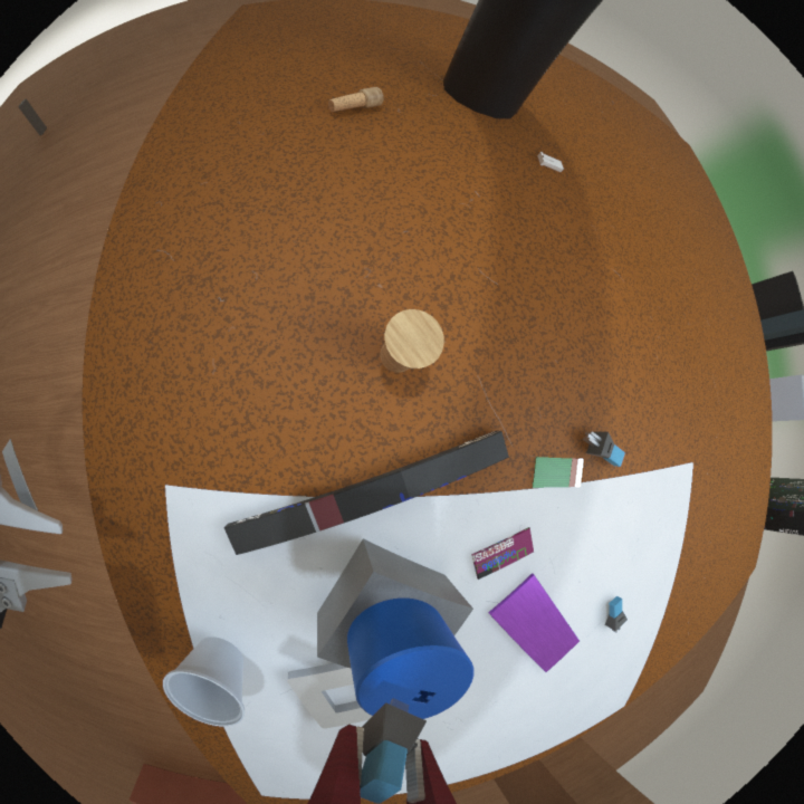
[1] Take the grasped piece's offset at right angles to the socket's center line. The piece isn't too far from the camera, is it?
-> No, it isn't.

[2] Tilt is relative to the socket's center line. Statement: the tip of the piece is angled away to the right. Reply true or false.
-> true

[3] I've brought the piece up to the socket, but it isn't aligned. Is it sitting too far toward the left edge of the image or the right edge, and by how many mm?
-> The left edge, 10 mm

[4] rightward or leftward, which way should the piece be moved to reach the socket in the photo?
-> rightward

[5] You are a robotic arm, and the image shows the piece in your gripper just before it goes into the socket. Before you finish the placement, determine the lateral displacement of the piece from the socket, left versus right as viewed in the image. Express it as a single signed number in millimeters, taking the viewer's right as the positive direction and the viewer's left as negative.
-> -10 mm

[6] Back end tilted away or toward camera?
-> toward

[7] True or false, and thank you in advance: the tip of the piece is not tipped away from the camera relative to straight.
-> False

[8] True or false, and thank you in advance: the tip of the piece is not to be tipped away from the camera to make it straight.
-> True
